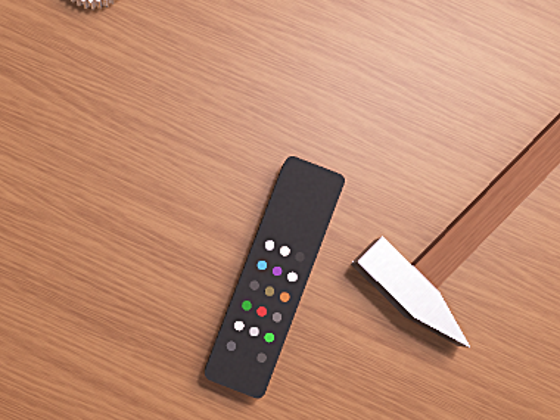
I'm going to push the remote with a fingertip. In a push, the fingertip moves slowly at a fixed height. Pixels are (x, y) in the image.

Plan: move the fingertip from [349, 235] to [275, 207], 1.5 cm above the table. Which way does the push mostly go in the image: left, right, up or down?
left

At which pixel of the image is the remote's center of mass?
[273, 276]

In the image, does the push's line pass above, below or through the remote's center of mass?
Above it

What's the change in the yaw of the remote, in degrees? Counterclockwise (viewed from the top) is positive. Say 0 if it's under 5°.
27
